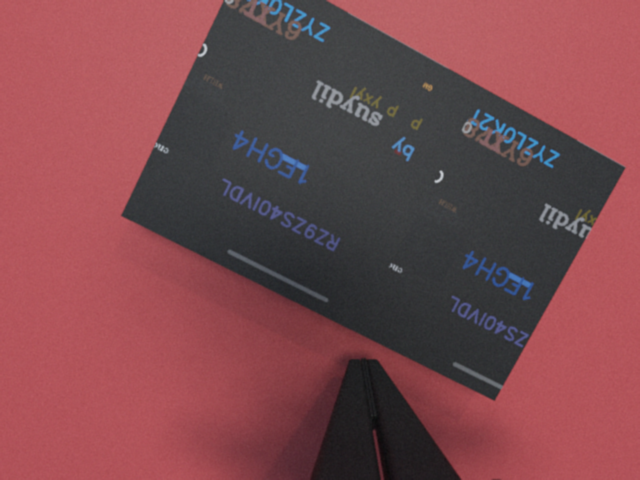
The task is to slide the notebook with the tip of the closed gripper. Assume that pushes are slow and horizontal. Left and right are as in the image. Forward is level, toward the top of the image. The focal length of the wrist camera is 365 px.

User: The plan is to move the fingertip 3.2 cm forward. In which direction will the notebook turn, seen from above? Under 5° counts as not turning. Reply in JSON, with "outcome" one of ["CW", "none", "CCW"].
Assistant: {"outcome": "none"}
